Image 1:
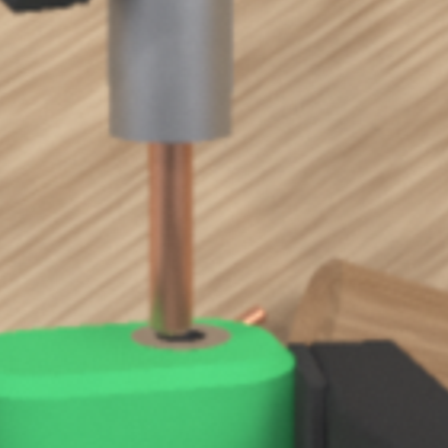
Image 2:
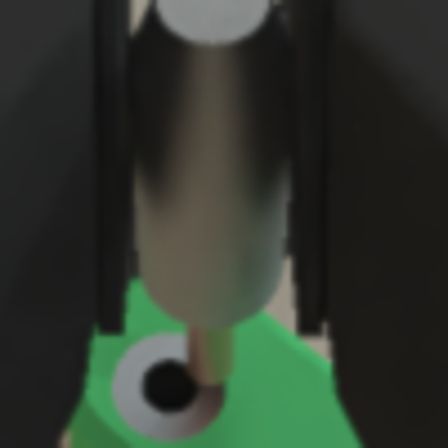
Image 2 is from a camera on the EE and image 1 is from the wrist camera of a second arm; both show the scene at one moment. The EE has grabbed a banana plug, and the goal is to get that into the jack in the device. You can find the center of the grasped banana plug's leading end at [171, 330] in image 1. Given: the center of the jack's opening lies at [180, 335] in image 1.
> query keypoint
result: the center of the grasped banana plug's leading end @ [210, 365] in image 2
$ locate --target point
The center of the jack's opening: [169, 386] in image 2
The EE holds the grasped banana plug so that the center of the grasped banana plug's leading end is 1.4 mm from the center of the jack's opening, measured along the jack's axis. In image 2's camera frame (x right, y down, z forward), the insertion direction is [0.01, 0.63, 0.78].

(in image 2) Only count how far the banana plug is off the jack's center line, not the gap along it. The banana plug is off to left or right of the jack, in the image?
Right
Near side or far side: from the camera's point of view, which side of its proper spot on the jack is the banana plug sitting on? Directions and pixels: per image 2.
Far side
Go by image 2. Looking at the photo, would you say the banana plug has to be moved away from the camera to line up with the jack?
No
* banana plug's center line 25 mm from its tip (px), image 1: [170, 53]
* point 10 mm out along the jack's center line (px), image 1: [180, 230]
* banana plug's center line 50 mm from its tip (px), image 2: [212, 25]
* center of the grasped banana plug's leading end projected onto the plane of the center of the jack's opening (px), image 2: [210, 372]
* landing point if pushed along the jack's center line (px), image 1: [171, 346]
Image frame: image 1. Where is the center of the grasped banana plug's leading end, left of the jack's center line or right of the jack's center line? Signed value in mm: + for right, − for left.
-1
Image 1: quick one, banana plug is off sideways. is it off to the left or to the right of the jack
to the left
